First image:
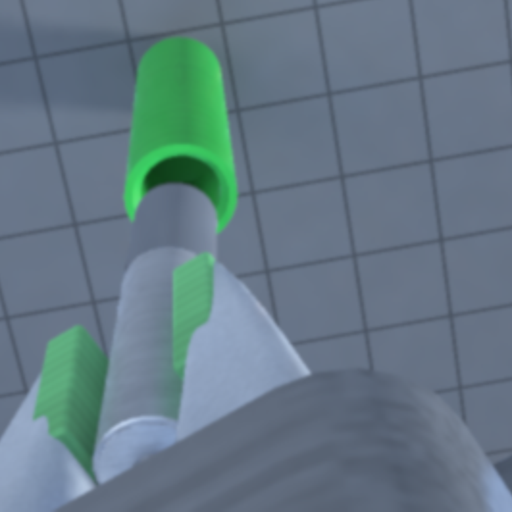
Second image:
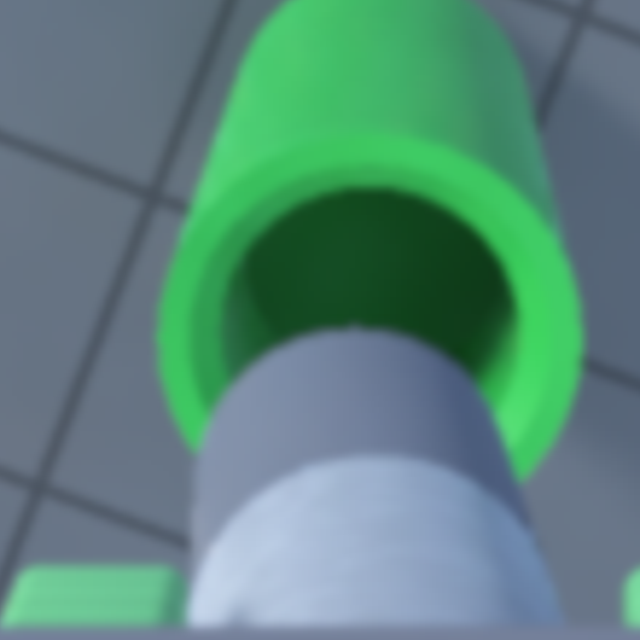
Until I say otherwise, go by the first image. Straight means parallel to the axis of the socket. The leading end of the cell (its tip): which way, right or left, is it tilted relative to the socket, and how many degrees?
Right, 3°
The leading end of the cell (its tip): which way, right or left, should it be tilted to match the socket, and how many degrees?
Left, 3°
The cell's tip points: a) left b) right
b
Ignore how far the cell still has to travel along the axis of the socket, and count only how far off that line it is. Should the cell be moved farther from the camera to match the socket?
Yes
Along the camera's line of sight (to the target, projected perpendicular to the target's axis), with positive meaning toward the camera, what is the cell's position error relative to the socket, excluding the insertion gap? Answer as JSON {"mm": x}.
{"mm": 2.8}
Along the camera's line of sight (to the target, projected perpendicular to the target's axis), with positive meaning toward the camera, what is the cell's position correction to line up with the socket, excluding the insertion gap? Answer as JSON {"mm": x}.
{"mm": -2.8}
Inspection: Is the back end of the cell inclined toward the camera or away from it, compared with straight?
The back end is inclined 2° away from the camera.
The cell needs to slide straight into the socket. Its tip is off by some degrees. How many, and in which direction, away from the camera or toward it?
2 degrees, toward the camera.
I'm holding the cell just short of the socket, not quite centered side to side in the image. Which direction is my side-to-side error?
Leftward.
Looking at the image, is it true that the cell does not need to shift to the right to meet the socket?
No
